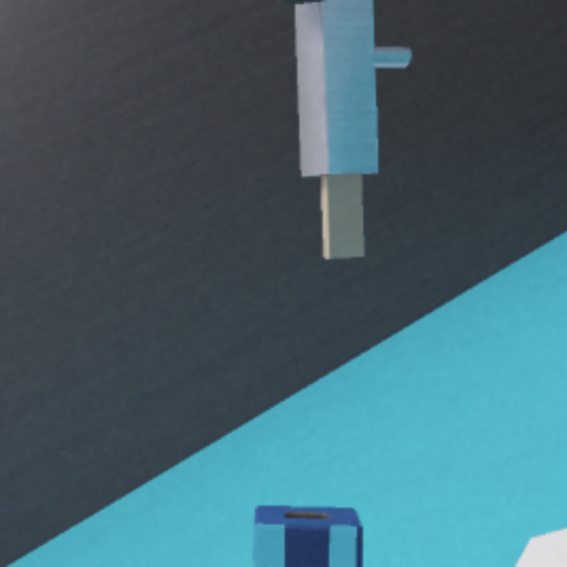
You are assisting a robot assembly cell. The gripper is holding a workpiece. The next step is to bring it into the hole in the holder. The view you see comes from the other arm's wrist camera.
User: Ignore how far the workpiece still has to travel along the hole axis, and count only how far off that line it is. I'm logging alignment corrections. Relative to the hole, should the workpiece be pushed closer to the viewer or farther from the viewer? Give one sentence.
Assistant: It should be pushed farther from the viewer.

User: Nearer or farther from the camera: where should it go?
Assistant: farther

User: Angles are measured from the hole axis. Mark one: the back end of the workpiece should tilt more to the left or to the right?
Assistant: right

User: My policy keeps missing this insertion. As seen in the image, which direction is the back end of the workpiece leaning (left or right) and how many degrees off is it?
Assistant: Left, 3 degrees

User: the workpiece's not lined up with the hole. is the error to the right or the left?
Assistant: to the right
